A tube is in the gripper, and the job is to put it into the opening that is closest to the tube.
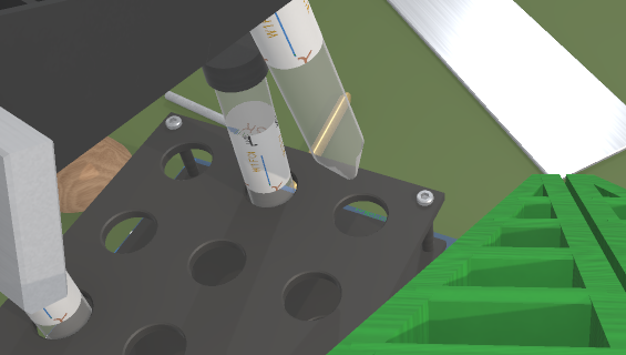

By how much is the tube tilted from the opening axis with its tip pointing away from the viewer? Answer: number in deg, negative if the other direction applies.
3
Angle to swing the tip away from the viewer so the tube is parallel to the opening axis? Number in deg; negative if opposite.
-3
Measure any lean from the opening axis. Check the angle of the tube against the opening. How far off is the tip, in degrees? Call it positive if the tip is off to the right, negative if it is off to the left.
+10°
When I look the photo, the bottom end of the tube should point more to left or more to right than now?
left
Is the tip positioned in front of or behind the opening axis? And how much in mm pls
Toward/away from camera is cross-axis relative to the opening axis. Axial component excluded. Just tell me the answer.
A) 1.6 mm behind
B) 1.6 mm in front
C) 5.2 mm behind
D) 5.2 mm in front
D
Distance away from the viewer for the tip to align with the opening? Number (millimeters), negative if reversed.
5.2
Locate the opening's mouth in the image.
[360, 214]
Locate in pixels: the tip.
[350, 174]
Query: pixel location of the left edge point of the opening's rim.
[333, 218]
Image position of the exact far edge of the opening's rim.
[356, 194]
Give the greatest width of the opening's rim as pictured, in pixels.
54
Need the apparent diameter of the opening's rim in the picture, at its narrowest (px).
41
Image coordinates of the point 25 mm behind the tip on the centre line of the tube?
[328, 125]
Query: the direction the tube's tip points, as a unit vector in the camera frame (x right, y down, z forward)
[0.19, 0.53, 0.82]
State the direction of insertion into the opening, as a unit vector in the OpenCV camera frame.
[0.04, 0.62, 0.79]
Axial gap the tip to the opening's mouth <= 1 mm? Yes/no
No
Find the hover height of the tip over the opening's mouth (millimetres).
27.5
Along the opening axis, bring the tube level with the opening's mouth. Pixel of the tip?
[359, 225]
